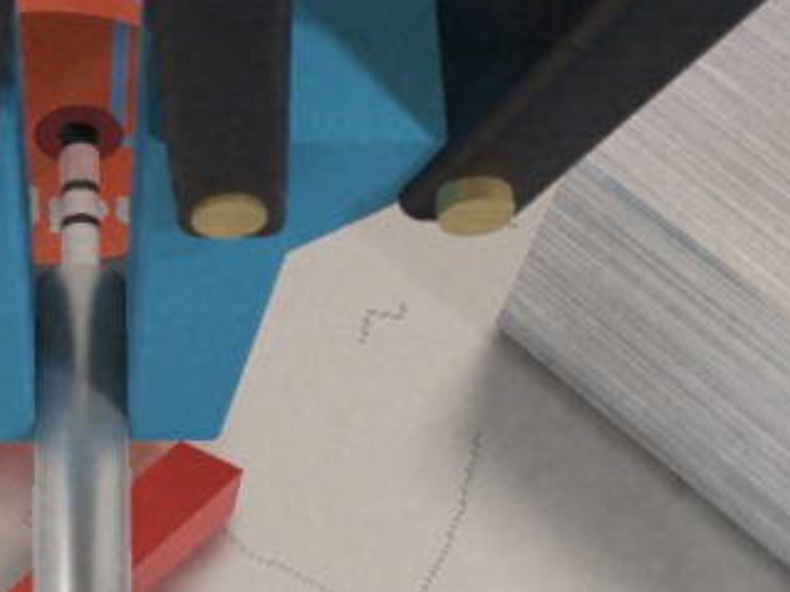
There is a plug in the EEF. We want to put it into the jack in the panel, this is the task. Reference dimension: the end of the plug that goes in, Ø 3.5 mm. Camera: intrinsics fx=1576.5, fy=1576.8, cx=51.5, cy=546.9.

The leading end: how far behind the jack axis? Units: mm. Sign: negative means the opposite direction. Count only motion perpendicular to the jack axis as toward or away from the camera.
0
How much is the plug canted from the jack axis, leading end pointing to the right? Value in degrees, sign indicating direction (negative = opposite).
0
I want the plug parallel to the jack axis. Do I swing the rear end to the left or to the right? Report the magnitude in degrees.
0°
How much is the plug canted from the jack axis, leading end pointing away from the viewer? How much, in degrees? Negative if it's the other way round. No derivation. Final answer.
-6
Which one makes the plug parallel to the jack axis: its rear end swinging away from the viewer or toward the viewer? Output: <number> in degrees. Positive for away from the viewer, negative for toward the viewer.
-6
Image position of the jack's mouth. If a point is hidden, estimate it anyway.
(78, 135)
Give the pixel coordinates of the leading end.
(80, 149)
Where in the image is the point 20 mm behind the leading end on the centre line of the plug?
(81, 345)
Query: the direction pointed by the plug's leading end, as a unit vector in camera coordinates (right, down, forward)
[0.00, -0.95, 0.31]
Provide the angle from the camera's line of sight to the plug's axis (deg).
58
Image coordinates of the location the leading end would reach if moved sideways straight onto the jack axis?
(78, 152)
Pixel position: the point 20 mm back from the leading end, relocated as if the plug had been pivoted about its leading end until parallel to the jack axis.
(81, 333)
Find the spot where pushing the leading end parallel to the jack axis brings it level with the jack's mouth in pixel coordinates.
(79, 132)
